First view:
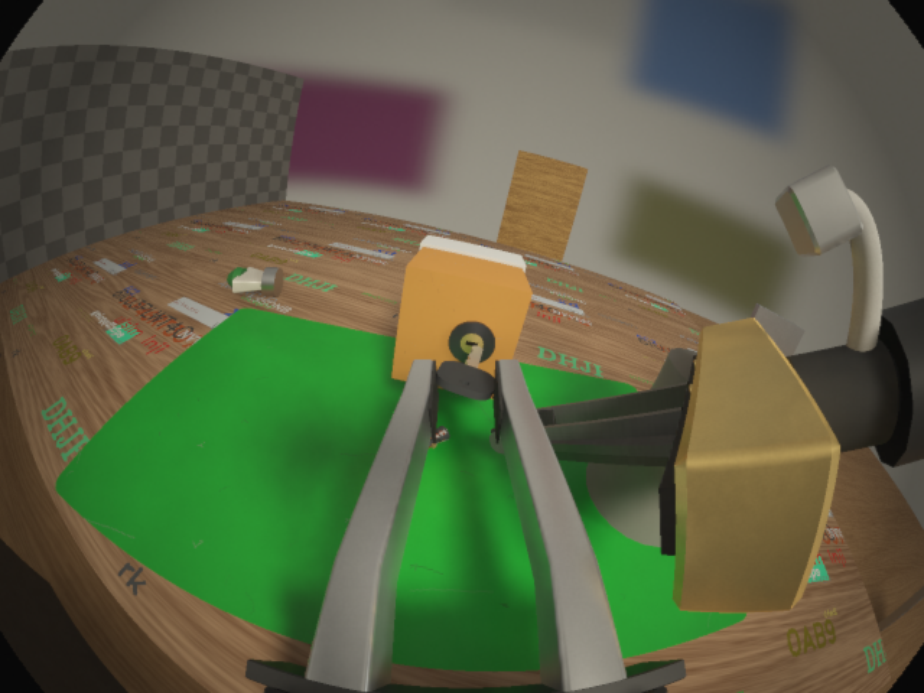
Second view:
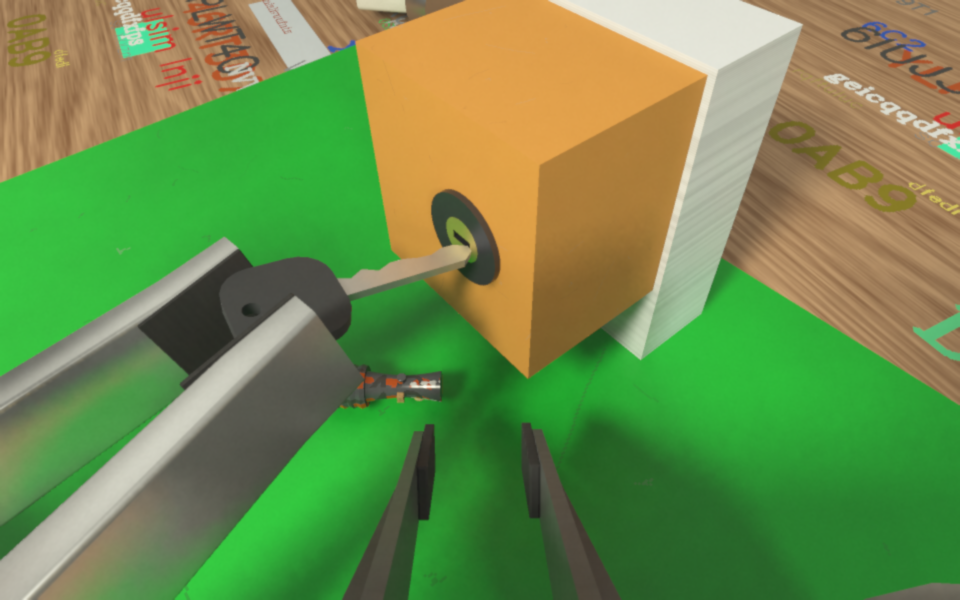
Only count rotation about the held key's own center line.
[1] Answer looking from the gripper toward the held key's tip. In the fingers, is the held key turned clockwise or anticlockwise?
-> Clockwise
